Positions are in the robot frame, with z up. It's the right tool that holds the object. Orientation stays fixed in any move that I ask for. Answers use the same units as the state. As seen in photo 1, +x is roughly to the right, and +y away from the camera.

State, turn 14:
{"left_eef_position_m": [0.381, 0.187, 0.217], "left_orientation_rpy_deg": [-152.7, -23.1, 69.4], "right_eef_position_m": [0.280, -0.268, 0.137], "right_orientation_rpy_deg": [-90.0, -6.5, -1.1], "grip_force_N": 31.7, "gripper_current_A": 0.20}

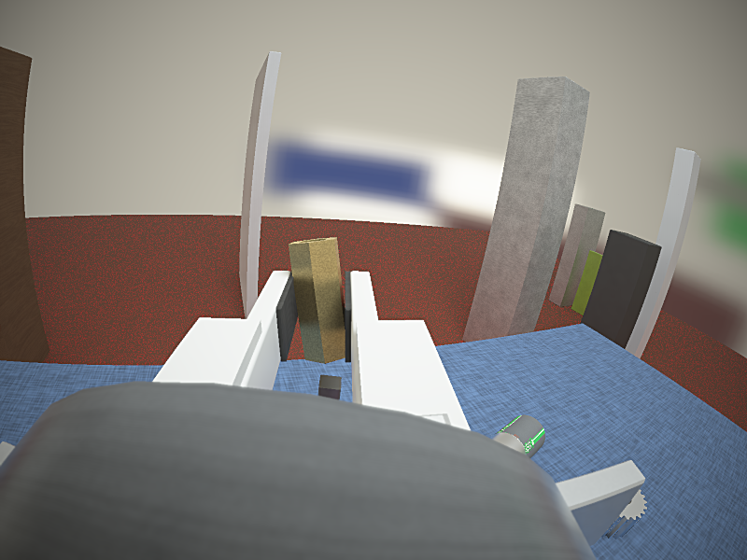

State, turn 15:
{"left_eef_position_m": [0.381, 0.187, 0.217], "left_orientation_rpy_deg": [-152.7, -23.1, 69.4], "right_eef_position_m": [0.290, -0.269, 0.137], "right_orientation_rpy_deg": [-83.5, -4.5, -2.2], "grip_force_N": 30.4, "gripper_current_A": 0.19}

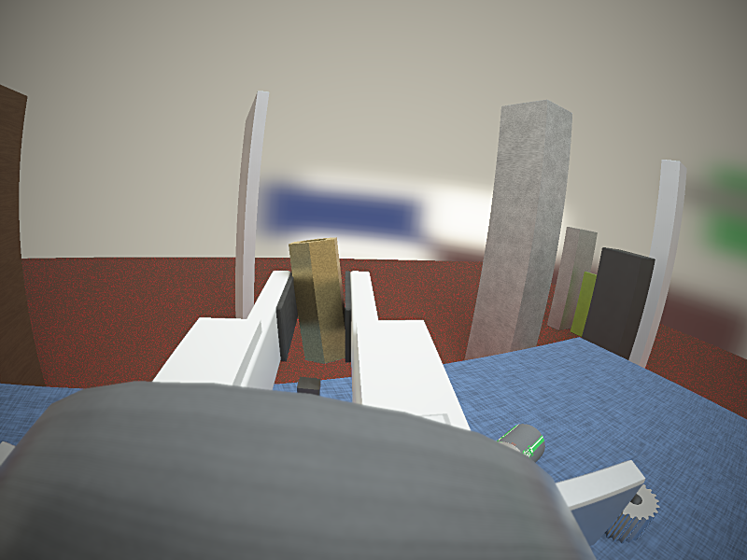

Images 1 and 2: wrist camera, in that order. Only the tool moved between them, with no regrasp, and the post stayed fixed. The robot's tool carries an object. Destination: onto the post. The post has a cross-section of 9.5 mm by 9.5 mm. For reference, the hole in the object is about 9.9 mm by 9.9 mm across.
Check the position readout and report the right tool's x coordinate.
0.290 m

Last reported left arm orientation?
[-152.7, -23.1, 69.4]
